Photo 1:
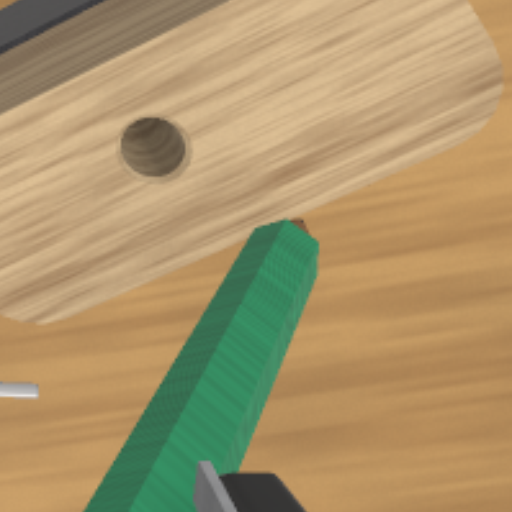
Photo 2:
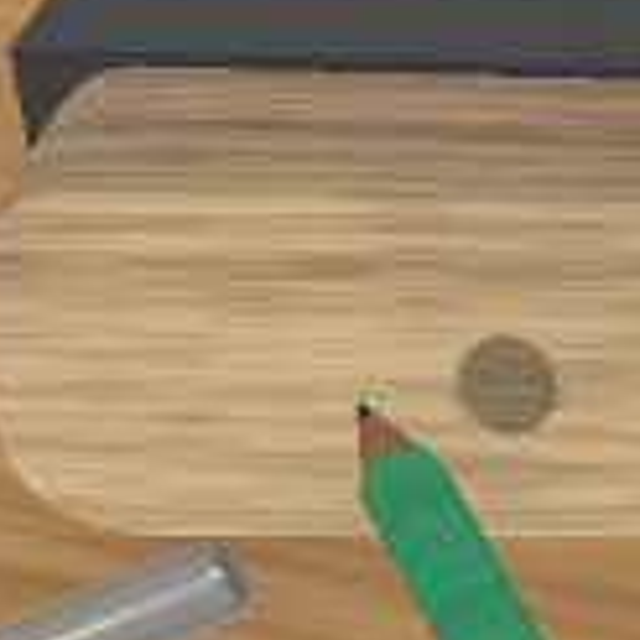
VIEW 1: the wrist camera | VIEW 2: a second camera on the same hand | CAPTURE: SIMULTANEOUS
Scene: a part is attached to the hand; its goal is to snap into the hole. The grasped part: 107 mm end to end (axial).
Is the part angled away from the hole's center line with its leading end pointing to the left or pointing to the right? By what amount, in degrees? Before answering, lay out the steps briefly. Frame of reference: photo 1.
Leading end at [300, 221]
50 mm back along its center line: [219, 383]
If it were straight, that would be at [475, 441]
The difference has a component of 240.0 px to the left
At about 11.48 px/mm, that's 240.0 / 11.48 = 20.9 mm
Its back end leans asin(20.9 / 50) = 25° that way, so its leading end points to the right
Answer: Right, 25°
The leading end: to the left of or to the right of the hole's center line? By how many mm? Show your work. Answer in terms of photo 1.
Leading end at [300, 221], hole at [153, 149]
Gap along the axis ≈ 24.7 mm
Pushed straight in, it lands at [252, 162]
Its miss has a component of 99.5 px to the right
Scale that way ≈ 6.39 px/mm
Offset = 99.5 / 6.39 = 15.6 mm
Answer: Right, 15.6 mm
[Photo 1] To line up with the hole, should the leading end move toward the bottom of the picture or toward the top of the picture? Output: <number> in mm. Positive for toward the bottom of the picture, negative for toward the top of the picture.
-1.1
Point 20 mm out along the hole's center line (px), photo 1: [177, 193]
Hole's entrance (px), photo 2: [508, 392]
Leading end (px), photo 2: [361, 407]
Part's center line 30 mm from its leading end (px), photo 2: [473, 611]
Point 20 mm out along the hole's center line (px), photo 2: [505, 474]
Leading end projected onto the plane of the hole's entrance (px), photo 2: [378, 308]
